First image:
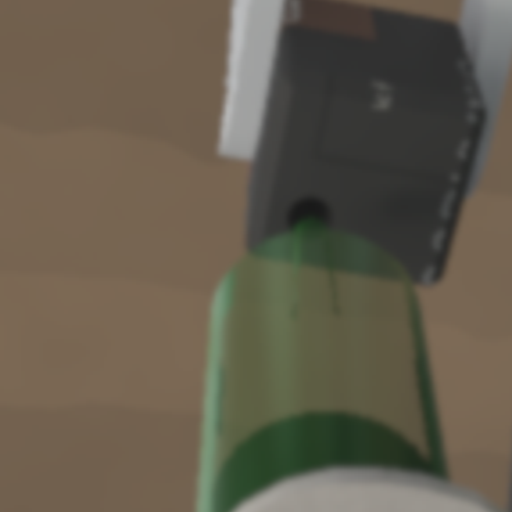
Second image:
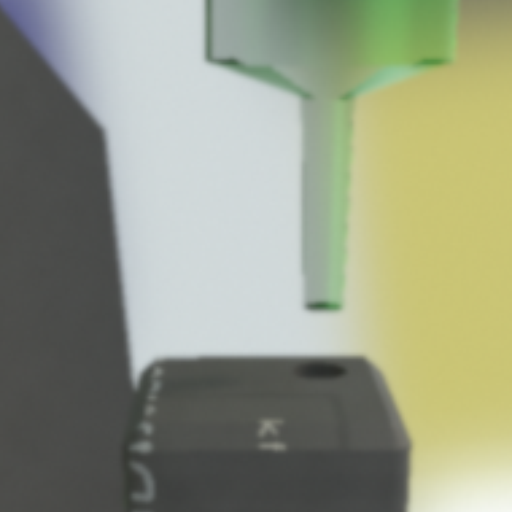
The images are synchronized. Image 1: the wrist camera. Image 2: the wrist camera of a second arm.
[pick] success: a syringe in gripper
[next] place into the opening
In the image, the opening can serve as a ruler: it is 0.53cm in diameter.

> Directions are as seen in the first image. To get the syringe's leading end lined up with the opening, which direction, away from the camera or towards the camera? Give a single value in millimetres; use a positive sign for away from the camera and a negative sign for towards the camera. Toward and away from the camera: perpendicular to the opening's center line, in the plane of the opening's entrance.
1.1
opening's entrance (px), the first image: (309, 218)
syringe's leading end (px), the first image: (311, 234)
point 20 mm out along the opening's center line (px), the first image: (313, 300)
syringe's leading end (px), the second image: (323, 306)
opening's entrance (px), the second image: (318, 370)
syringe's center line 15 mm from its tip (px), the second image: (326, 138)
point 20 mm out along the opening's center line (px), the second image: (323, 153)
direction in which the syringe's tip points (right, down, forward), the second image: [0.00, 0.95, 0.33]
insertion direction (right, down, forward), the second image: [0.00, 0.95, 0.33]
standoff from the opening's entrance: 6.4 mm
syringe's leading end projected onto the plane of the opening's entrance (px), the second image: (321, 374)
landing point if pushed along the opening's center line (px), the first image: (310, 210)
